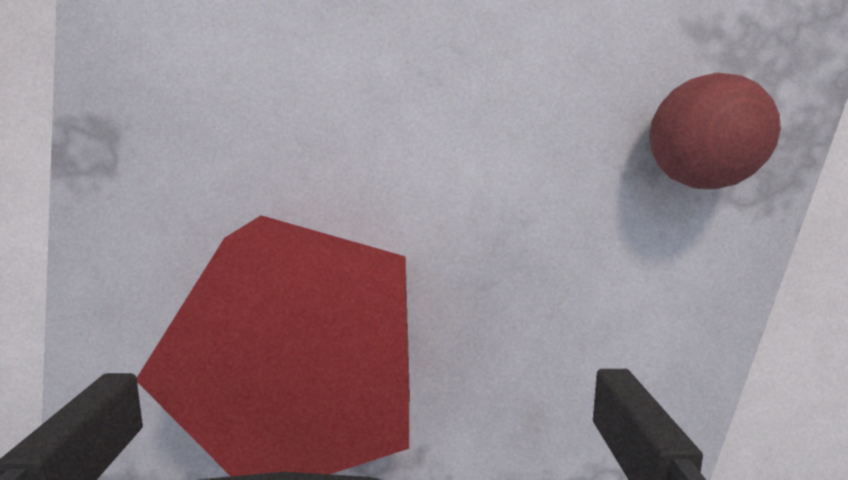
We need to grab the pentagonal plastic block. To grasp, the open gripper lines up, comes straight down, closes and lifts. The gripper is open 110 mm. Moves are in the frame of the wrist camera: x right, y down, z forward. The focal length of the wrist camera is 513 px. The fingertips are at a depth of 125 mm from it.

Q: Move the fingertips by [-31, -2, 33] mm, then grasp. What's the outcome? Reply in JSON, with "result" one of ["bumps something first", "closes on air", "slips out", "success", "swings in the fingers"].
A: {"result": "success"}

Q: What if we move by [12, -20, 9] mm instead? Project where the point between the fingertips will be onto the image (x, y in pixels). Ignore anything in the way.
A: [418, 311]

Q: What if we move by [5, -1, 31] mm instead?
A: [397, 364]
